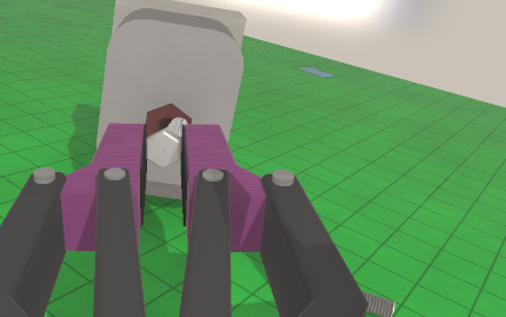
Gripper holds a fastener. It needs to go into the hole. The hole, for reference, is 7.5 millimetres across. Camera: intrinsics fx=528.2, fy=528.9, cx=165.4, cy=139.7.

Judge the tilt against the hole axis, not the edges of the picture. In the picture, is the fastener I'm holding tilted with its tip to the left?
No
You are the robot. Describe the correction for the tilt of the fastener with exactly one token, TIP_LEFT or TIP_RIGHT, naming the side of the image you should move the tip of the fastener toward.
TIP_LEFT
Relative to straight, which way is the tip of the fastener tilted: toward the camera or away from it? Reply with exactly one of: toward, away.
away
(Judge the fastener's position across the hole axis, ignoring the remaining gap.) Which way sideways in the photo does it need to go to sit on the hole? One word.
left
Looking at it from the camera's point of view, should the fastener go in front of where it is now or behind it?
behind
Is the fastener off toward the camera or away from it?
toward
